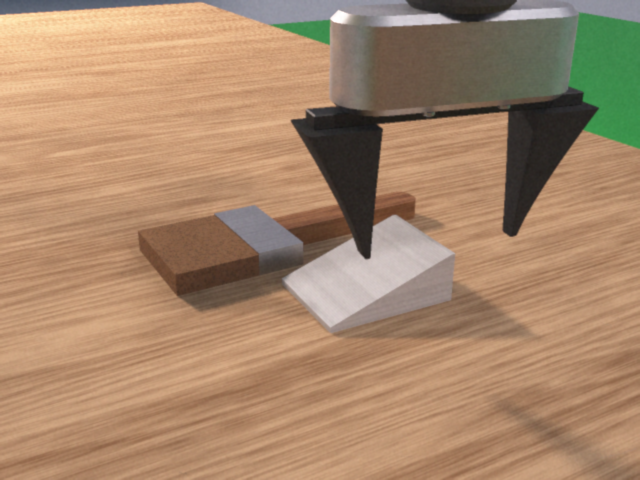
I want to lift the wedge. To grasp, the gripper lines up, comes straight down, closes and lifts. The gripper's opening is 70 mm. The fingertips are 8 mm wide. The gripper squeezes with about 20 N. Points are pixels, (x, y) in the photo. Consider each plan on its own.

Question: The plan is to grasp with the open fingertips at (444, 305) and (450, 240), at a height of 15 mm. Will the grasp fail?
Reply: Yes

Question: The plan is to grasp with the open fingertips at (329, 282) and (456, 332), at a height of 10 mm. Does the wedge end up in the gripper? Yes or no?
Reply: No
